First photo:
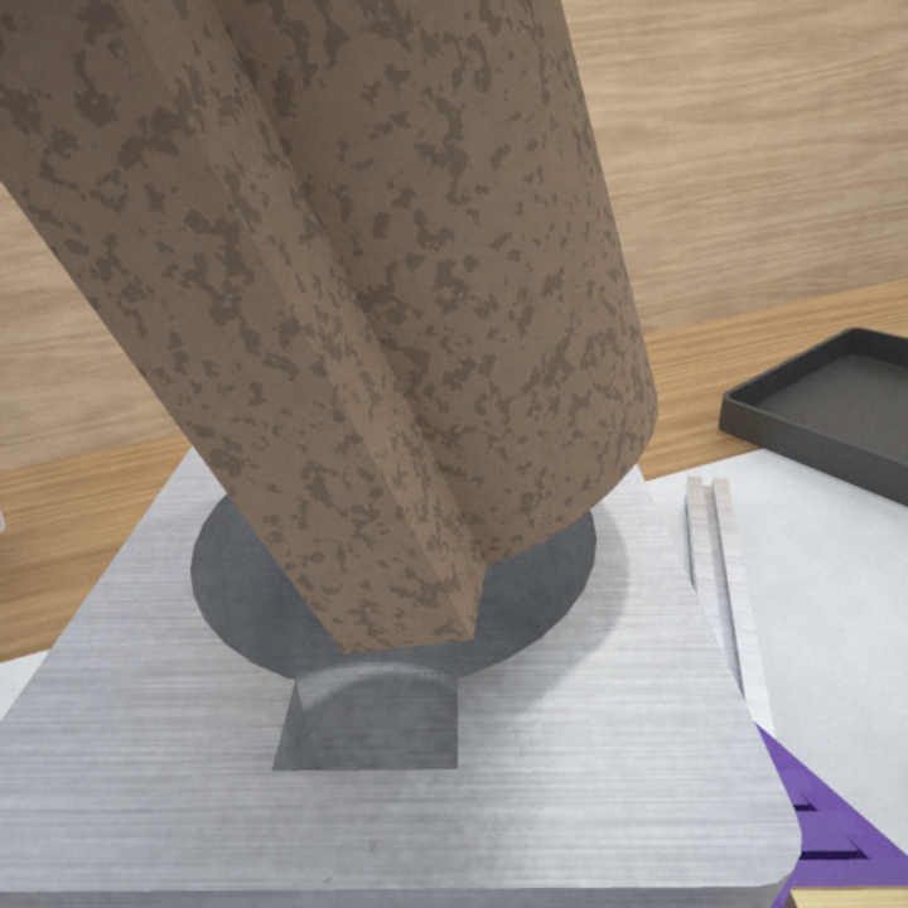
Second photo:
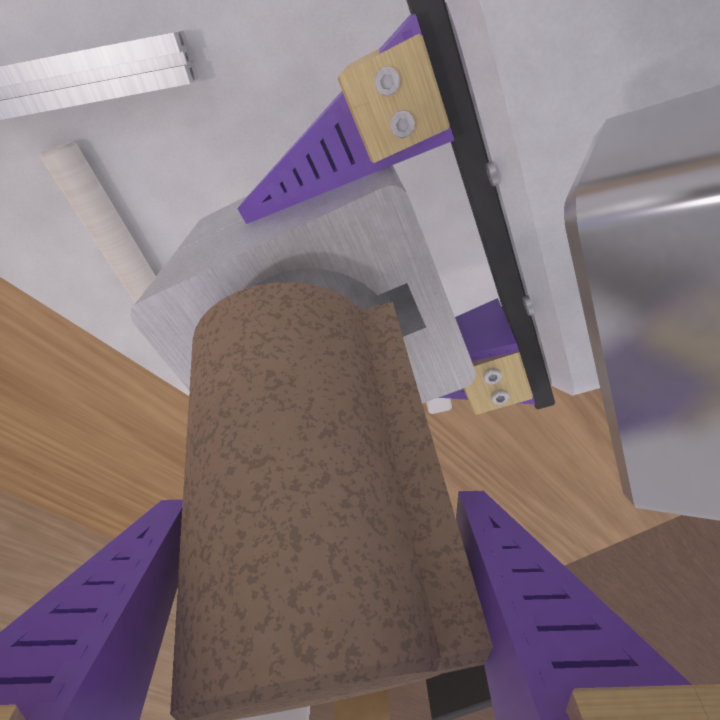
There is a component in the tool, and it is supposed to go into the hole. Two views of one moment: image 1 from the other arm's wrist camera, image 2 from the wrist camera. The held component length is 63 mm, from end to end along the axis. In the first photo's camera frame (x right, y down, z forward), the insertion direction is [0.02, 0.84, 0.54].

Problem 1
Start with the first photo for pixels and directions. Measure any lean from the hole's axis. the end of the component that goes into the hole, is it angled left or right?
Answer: right

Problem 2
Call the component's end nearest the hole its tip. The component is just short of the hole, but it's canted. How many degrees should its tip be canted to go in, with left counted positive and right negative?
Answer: +20°

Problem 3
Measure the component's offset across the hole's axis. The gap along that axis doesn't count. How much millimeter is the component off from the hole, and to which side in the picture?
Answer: 7.6 mm to the right

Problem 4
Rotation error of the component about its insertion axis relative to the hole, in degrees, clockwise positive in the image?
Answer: +10

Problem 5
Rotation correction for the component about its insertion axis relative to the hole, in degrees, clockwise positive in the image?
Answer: -10

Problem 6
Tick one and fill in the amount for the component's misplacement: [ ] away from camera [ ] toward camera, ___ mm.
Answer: Away from camera, 2.5 mm

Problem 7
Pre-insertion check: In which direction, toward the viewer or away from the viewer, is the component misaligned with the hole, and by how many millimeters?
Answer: Away from the viewer, 2.5 mm

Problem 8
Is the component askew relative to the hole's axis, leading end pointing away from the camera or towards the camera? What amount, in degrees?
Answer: Towards, 3 degrees
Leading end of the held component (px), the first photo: [468, 452]
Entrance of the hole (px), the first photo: [397, 520]
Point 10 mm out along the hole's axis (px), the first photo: [388, 435]
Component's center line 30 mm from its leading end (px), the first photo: [326, 136]
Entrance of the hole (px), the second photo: [313, 348]
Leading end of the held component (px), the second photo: [284, 342]
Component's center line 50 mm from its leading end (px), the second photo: [307, 594]
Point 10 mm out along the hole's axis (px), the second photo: [311, 373]
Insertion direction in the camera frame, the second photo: [-0.05, -0.55, 0.83]
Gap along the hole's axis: 6.1 mm
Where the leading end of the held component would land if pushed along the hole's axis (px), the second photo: [286, 328]
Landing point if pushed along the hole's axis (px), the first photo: [469, 501]

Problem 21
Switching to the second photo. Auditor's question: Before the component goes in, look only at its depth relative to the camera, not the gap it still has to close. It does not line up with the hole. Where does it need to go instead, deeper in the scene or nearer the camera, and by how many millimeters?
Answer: Deeper in the scene, 4.5 mm
